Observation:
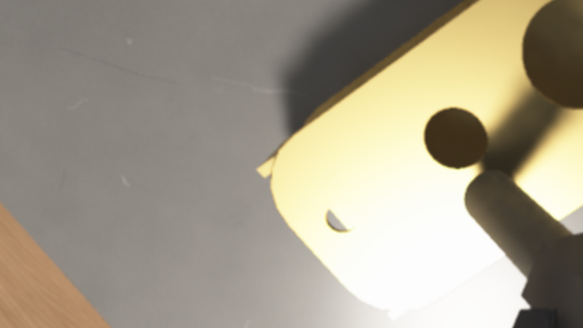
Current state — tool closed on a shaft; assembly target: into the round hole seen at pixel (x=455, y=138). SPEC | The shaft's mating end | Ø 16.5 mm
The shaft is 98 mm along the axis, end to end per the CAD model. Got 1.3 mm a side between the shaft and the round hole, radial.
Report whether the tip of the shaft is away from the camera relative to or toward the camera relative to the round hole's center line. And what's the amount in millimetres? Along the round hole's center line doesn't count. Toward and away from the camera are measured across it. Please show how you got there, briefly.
Tip at (490, 197), round hole at (455, 138)
Gap along the axis ≈ 10.2 mm
Pushed straight in, it lands at (492, 186)
Its miss has a component of 36.1 px away from the camera
Scale that way ≈ 3.21 px/mm
Offset = 36.1 / 3.21 = 11.2 mm
So: Away, 11.2 mm
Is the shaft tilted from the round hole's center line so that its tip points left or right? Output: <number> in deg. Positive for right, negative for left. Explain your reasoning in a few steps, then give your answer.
Tip at (490, 197)
50 mm back along its center line: (554, 261)
If it were straight, that would be at (478, 265)
The difference has a component of 72.9 px right
At about 4.09 px/mm, that's 72.9 / 4.09 = 17.8 mm
Its rear end leans asin(17.8 / 50) = 21° that way, so its tip points left
So: -21
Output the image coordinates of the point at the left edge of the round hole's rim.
(423, 130)
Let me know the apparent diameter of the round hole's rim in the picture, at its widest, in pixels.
66 px
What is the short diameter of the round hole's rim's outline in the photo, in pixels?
62 px
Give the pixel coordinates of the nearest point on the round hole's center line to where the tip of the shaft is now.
(452, 148)
